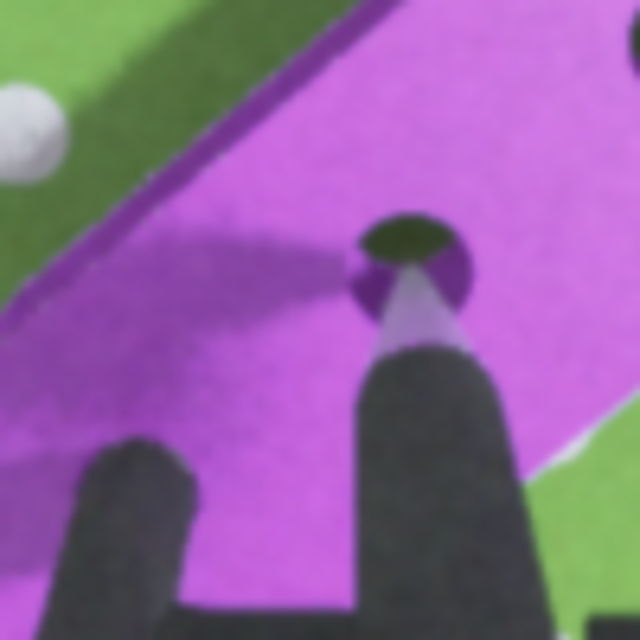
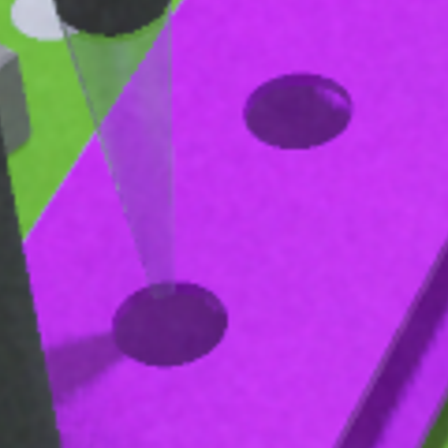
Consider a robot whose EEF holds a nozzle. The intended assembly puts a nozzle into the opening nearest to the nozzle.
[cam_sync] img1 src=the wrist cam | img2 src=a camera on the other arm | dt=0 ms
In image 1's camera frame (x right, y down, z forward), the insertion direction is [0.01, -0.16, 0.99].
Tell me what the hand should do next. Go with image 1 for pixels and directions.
Move the nozzle 1 mm away from the camera. Then guide it straight in.
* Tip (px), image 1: [412, 278]
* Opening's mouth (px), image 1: [410, 273]
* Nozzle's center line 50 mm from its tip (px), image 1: [436, 482]
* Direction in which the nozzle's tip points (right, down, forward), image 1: [0.01, -0.12, 0.99]
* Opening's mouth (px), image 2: [169, 323]
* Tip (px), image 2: [162, 290]
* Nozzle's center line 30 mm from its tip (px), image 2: [123, 58]
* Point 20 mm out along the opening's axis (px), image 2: [148, 178]
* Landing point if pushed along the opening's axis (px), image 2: [166, 318]
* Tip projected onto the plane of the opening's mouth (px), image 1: [410, 265]
